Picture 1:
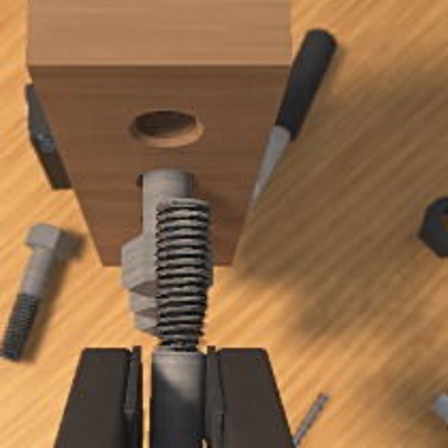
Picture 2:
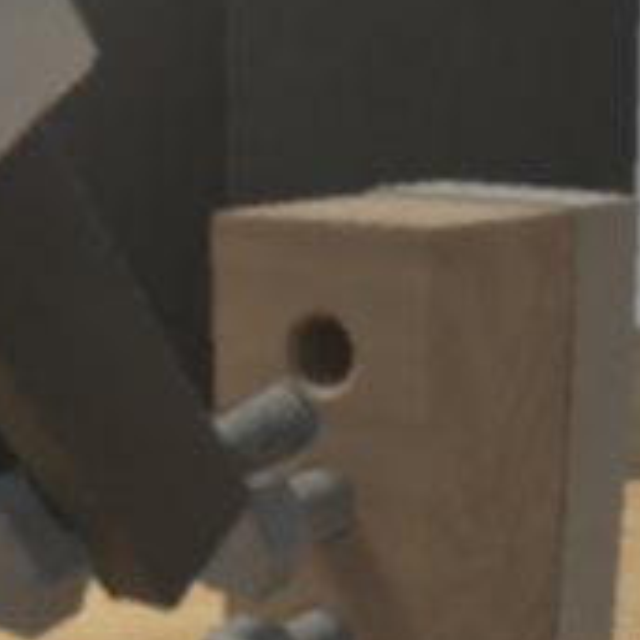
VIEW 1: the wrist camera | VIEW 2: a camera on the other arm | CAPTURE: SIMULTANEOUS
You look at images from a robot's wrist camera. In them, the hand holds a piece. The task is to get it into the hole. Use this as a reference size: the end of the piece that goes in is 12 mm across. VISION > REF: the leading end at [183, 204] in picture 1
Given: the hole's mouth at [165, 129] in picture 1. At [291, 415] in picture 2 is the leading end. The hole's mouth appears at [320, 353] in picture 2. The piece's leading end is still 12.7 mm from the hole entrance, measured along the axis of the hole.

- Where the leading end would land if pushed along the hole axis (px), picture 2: [338, 400]
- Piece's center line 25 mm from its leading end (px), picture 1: [180, 324]
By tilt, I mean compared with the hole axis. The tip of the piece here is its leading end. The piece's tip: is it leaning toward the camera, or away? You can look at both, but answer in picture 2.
toward
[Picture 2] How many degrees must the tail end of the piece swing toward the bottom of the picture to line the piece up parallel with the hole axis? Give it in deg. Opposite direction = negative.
-7
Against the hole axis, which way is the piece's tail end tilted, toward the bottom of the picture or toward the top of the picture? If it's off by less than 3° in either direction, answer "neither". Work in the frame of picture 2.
Down
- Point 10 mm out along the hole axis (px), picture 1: [165, 177]
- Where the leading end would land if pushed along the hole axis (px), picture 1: [183, 147]
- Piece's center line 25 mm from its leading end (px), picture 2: [184, 469]
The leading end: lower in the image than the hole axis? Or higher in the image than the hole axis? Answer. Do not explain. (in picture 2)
Lower
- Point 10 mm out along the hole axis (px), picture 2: [283, 363]
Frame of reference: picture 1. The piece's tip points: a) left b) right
b
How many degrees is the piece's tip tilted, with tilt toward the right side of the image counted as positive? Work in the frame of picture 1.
2°
